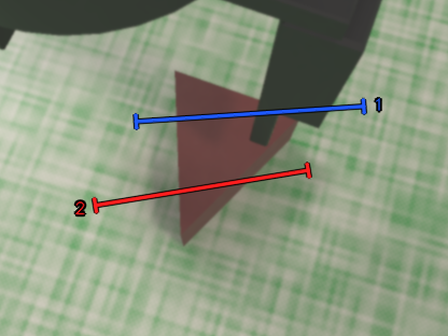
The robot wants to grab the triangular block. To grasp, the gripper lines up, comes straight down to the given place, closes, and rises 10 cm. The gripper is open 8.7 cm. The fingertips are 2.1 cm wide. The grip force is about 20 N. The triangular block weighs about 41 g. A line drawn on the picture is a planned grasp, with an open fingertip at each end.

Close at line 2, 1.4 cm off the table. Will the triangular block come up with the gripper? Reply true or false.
true
